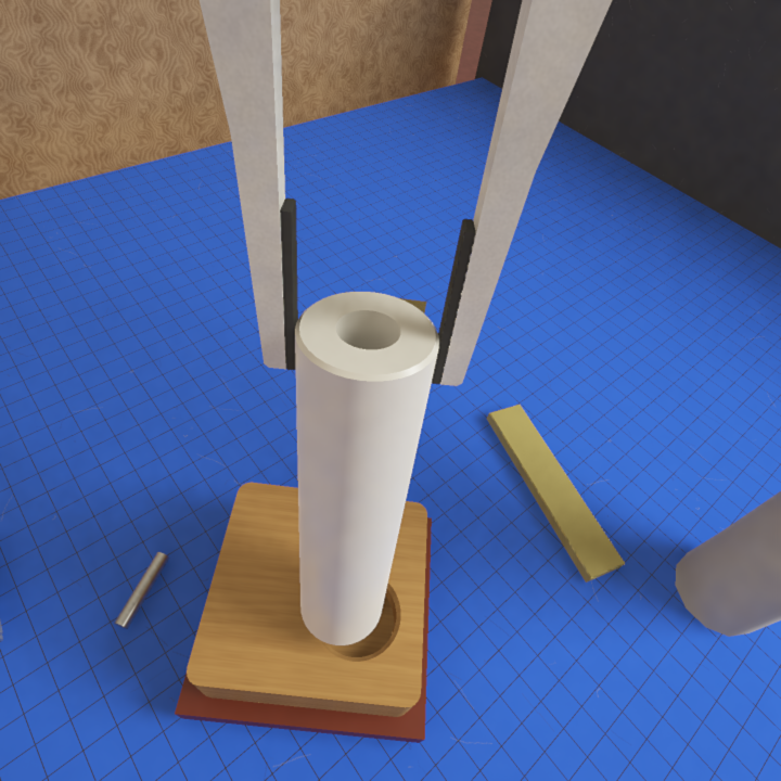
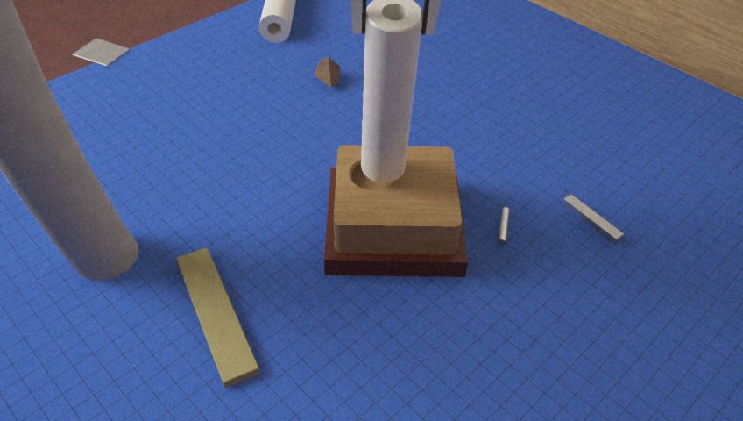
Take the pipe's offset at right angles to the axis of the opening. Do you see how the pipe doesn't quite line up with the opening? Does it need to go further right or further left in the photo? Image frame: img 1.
It needs to go further right.
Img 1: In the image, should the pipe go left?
No
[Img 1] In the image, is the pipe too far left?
Yes
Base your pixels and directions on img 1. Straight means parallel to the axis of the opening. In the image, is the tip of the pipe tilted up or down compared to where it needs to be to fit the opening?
down
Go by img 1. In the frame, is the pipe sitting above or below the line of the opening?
Above
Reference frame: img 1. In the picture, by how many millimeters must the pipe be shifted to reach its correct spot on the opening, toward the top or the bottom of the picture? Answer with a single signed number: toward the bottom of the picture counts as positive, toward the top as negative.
+1.2 mm
